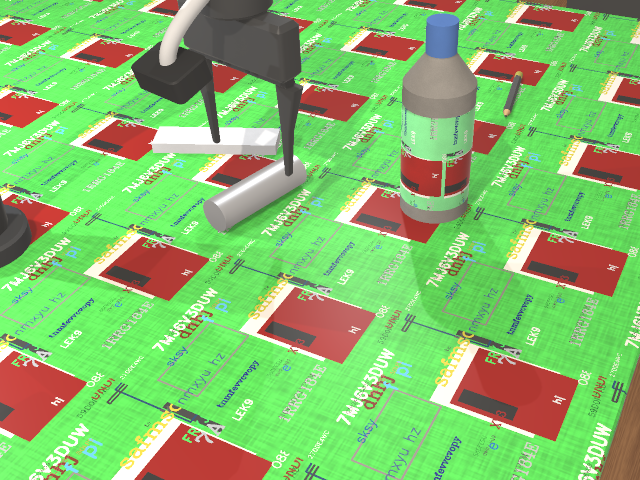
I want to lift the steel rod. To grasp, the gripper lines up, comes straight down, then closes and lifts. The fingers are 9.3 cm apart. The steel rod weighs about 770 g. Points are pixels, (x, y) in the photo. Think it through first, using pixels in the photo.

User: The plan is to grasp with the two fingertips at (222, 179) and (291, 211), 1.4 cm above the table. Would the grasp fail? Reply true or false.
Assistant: Way in: clear.
The fingers overlap it by 2.0 cm from their tips.
Width at the pads: 3.4 cm
Once gripped, the pads press on it about 5° from head-on.
Weight: about 770 g
Center of mass: (256, 191), 0.3 cm horizontally from the middle of where it's gripped
The pads can hold that.
Answer: false
